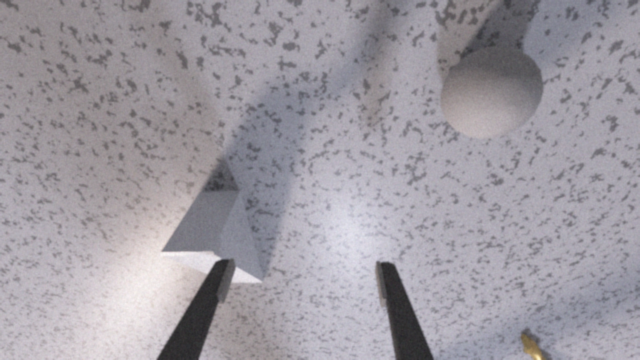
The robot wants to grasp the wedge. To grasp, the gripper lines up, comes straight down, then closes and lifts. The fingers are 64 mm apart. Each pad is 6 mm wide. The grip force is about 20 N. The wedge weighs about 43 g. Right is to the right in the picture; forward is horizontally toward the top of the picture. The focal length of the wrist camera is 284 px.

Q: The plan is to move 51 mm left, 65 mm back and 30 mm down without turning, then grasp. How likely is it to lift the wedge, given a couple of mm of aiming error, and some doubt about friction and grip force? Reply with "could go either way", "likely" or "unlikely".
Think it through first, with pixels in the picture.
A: Open fingertips: [188, 290] and [282, 291]
Their height above the table: 15 mm
Way in: clear.
Between the pads: nothing. They close 6 mm short of it.
Answer: unlikely

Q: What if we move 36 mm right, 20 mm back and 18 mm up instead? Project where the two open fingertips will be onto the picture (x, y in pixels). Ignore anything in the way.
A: [311, 327] and [457, 331]

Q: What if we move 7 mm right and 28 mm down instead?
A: [262, 221] and [381, 223]

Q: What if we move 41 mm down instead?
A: [254, 206] and [365, 207]

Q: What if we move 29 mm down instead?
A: [250, 220] and [367, 221]

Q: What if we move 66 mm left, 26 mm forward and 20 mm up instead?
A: [23, 253] and [200, 256]

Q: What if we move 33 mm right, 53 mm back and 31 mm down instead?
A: [312, 280] and [411, 282]

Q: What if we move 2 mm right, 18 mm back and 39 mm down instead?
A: [261, 232] and [366, 234]
